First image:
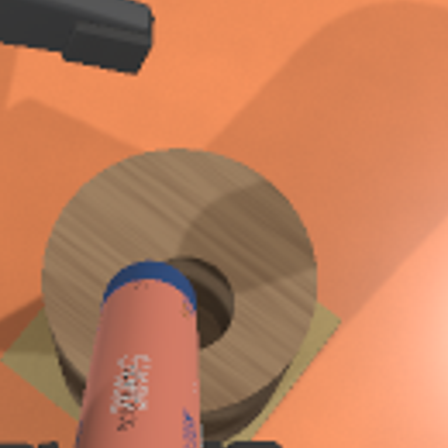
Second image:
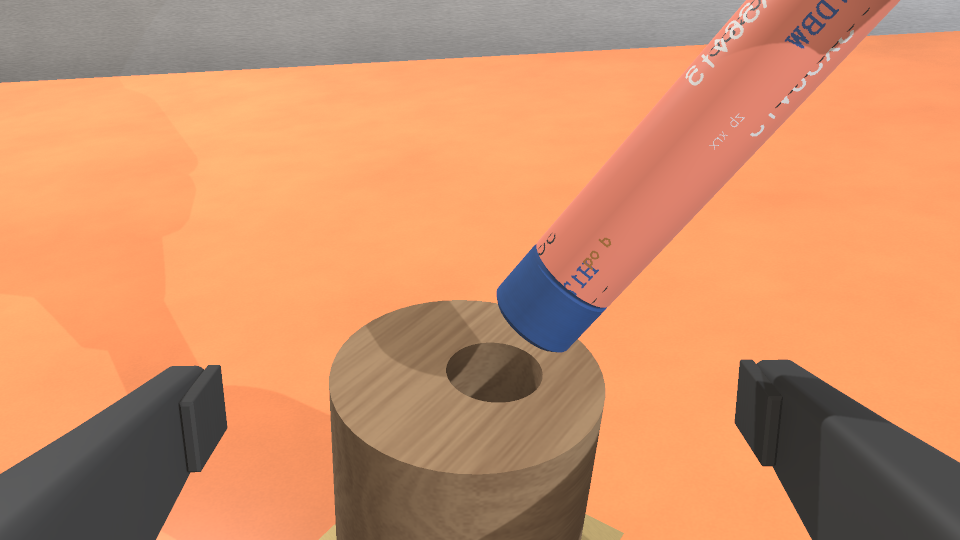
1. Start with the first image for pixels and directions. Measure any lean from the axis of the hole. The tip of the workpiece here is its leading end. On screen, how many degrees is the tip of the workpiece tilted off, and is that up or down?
33°, up

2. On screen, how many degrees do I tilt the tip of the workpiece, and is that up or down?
33°, down

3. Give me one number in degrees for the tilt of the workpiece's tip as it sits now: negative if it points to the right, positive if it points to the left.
-2°

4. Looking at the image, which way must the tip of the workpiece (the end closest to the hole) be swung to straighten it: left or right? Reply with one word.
left

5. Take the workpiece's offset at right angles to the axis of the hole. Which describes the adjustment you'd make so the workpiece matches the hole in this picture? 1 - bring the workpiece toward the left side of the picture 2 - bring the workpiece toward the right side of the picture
2

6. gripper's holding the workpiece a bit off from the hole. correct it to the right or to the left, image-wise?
to the right

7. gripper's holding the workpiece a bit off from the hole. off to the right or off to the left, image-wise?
to the left

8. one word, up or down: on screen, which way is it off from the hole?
down

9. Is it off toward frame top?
No

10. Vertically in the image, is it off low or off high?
Low
